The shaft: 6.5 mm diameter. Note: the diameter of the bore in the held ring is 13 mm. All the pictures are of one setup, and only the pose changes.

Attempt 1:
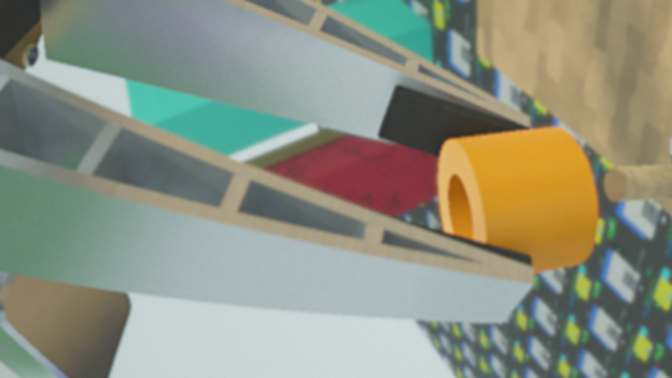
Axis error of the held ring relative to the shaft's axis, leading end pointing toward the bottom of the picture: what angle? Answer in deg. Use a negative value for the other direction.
-7

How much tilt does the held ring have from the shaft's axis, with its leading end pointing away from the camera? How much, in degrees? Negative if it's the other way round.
-9

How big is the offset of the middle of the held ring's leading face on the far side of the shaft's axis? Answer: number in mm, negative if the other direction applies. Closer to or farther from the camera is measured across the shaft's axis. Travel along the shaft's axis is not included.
-1

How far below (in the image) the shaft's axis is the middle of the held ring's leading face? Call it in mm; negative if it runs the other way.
2
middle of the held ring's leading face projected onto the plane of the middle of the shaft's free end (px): (618, 193)

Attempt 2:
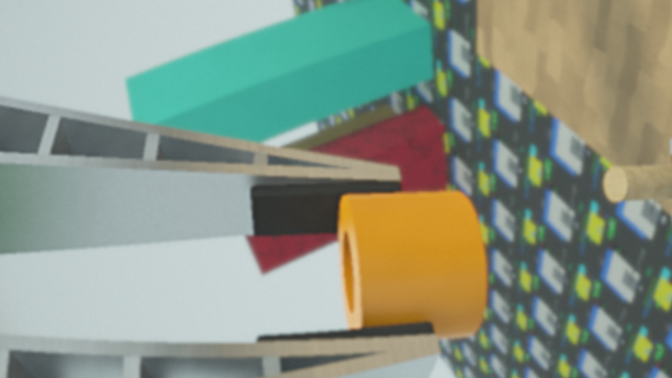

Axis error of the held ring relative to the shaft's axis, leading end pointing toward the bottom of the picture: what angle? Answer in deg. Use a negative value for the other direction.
0

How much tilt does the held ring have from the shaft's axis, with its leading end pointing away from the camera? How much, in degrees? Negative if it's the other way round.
-8

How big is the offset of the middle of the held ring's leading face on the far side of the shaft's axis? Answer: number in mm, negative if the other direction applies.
5

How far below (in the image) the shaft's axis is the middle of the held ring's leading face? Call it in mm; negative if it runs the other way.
12
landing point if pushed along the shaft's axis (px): (604, 249)

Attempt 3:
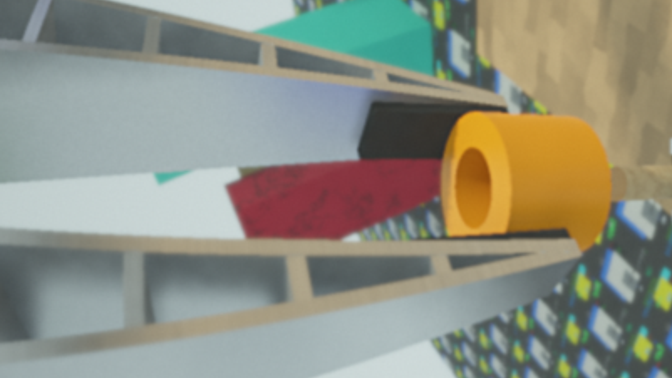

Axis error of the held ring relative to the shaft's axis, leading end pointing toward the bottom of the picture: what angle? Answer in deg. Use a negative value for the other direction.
0

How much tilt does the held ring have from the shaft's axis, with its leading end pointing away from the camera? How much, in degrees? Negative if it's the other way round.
0

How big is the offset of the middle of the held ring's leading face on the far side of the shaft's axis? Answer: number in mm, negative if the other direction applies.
0

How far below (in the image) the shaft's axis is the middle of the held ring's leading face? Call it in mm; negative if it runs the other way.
0
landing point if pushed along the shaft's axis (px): (615, 184)
